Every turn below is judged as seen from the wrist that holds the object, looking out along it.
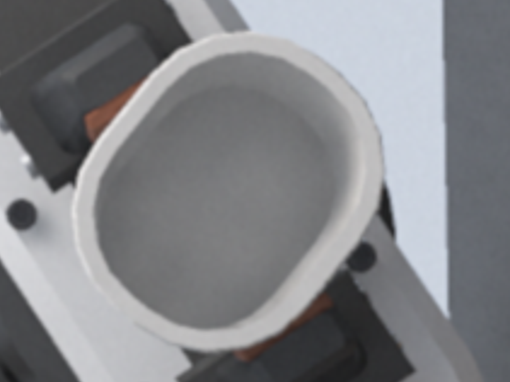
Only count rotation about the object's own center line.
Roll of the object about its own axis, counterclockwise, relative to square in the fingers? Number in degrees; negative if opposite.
-17
